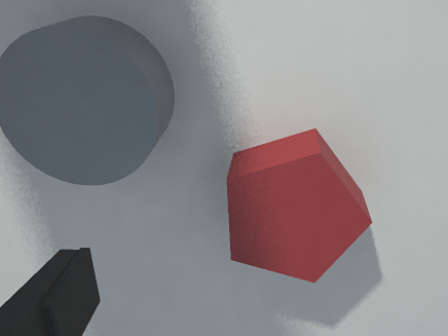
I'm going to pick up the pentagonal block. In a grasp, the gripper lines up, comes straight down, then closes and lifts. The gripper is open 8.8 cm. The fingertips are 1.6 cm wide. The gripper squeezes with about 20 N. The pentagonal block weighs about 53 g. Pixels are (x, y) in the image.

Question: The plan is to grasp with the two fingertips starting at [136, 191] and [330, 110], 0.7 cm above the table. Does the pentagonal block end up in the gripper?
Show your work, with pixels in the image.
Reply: Way in: clear.
The fingers overlap it by 1.9 cm from their tips.
They meet a corner or a slope.
That's too steep for friction to hold.
Answer: No
